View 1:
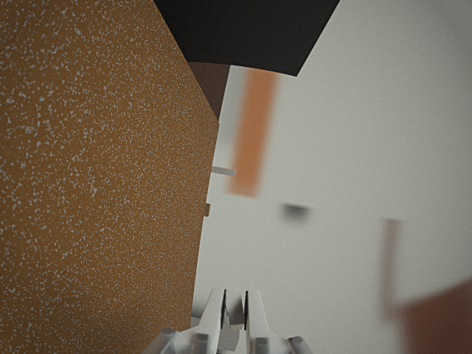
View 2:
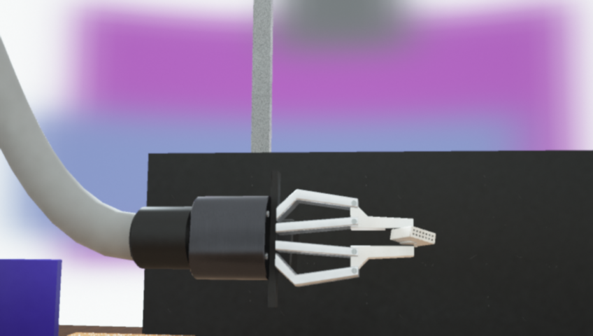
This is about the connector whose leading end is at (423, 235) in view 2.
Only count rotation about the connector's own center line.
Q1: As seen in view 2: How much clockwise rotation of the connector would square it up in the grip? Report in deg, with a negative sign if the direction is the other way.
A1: -11
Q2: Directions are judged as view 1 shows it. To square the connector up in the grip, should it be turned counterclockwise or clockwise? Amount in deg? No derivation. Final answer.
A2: 11° clockwise
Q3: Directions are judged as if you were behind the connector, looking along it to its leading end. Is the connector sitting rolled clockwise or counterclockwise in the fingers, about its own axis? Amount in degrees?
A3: 11° counterclockwise
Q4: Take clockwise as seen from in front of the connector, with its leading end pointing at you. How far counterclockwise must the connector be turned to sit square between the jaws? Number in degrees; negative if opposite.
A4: 11
